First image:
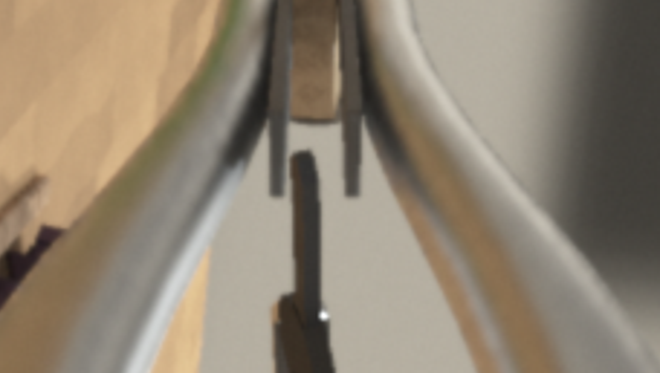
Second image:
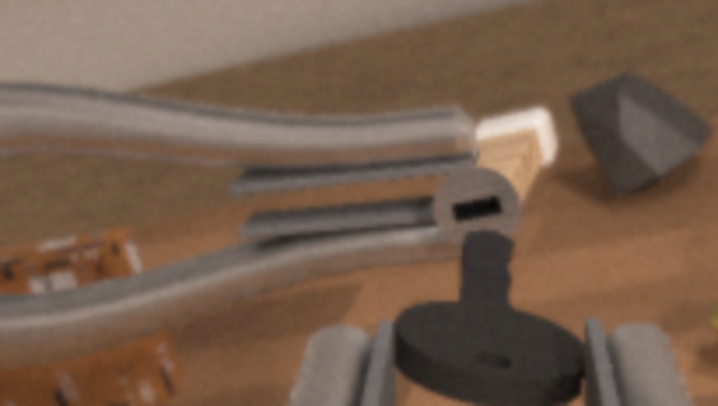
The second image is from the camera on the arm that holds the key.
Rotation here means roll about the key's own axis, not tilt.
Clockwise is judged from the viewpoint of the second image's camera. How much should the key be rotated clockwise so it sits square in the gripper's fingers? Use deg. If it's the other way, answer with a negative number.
-11
